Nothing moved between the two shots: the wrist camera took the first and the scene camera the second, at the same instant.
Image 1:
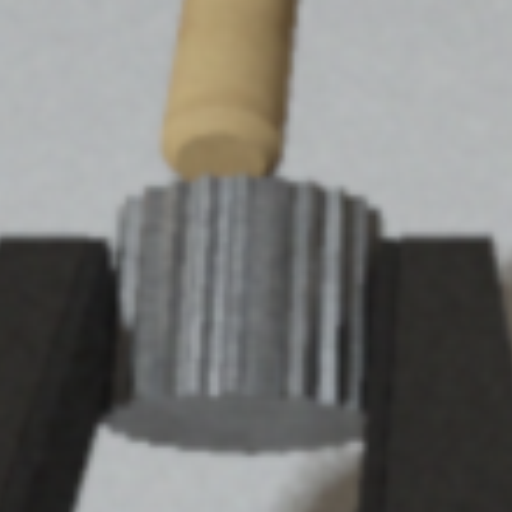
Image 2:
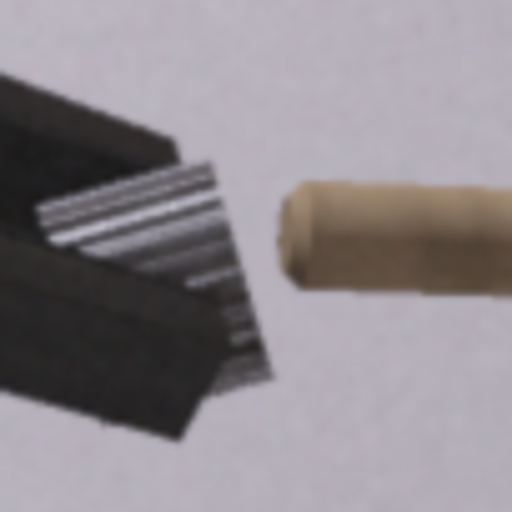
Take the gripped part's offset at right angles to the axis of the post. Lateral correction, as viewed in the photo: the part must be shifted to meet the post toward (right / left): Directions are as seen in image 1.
Left
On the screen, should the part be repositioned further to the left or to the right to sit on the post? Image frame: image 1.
It should be repositioned further to the left.
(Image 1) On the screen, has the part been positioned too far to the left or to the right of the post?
It has been positioned too far to the right.
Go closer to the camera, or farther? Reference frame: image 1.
Closer.
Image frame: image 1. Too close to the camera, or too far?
Too far.
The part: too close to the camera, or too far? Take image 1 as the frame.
Too far
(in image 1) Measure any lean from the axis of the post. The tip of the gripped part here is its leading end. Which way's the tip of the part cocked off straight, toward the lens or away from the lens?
Toward
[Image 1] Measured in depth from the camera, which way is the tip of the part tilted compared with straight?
Toward the camera
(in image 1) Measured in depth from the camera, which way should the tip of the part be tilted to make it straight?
Away from the camera
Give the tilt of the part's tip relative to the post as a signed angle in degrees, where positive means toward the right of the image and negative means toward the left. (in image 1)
-3°
